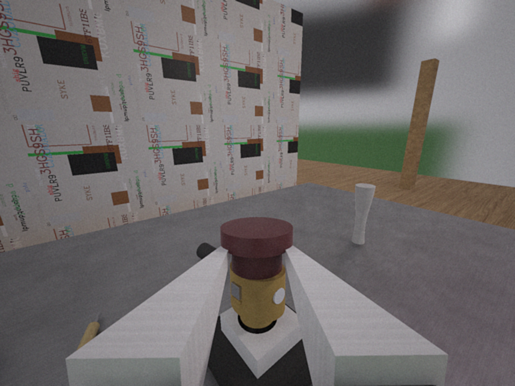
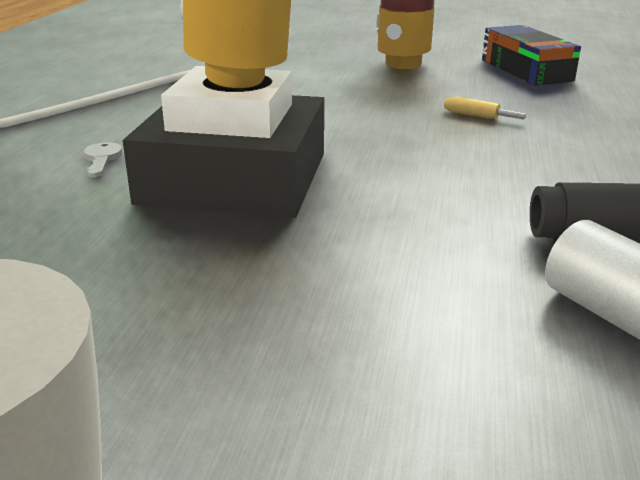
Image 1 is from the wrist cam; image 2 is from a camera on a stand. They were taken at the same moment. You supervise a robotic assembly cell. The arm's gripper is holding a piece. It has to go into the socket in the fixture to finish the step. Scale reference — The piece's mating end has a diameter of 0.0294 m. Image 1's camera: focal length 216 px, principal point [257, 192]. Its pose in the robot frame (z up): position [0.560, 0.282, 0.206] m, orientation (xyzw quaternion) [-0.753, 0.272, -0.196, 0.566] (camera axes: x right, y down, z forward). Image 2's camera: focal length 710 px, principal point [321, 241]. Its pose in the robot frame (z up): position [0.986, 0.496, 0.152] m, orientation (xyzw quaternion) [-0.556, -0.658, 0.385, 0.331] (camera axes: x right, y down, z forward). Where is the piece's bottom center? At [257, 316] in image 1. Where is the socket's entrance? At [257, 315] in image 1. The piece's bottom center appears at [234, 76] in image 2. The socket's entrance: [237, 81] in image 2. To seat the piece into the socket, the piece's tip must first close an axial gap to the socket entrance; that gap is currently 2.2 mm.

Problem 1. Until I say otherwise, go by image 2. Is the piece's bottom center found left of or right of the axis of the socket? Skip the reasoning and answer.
left

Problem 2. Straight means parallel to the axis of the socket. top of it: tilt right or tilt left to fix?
left

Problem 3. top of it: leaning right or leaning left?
right

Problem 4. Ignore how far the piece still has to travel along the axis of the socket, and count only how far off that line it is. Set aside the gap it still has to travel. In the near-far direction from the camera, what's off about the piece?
It's too far from the camera.

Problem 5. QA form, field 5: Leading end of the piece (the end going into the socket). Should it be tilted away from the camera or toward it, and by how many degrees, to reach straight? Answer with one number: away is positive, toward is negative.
-7°

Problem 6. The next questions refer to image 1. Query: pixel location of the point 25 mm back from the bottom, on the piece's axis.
[257, 288]

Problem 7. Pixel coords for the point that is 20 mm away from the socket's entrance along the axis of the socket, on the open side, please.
[257, 297]

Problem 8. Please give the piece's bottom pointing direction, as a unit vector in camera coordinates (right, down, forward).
[0.01, 0.99, 0.14]

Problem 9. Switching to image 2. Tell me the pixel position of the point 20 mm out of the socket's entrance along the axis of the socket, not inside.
[235, 40]

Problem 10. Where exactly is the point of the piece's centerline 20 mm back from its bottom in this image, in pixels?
[236, 36]

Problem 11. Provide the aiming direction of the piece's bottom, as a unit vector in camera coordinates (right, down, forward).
[-0.10, 0.81, 0.58]

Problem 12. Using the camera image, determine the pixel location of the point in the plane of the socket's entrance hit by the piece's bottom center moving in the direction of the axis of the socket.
[235, 80]

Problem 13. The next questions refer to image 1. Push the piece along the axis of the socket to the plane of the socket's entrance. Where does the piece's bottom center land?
[257, 318]
